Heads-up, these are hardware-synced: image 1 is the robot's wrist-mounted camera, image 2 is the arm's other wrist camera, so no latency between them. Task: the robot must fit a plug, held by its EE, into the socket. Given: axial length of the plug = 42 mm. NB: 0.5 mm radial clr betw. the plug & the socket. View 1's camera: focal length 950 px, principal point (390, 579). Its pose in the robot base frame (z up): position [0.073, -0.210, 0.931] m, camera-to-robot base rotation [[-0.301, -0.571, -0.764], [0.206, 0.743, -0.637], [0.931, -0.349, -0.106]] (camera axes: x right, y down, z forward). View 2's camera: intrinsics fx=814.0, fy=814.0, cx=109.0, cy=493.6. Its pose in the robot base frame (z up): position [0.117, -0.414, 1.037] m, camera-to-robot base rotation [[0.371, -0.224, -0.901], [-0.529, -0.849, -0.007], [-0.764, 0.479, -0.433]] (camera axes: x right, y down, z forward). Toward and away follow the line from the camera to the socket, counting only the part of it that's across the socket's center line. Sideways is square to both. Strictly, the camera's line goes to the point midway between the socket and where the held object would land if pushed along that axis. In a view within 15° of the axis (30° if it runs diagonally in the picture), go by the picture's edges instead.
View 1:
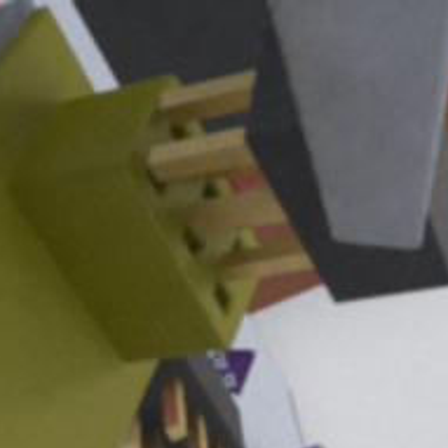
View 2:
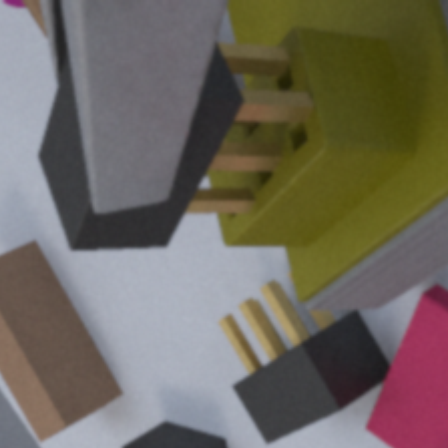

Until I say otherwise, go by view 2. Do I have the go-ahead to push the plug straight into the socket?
No. Swing the plug's back end 3° toward the top of the picture, pivoting on its leading end. Turn it 12° clockwise, as seen from its back end. Move the plug 2.2 mm toward the bottom of the picture and 4.0 mm to the far side. Then push it straight in.
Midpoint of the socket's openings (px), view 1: (203, 218)
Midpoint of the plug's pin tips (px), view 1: (197, 192)
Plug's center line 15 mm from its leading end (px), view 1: (276, 176)
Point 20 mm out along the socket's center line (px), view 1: (307, 198)
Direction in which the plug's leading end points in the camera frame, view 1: [-0.95, 0.05, 0.31]
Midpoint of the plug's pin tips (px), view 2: (265, 134)
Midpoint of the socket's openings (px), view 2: (256, 145)
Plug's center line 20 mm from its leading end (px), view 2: (179, 132)
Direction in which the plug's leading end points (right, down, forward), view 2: [0.91, -0.15, 0.39]
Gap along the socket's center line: 0.8 mm
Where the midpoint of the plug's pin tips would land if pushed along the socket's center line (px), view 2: (268, 134)
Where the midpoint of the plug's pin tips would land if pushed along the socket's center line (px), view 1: (193, 193)
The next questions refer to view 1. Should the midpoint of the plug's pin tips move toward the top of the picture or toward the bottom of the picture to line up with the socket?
Down
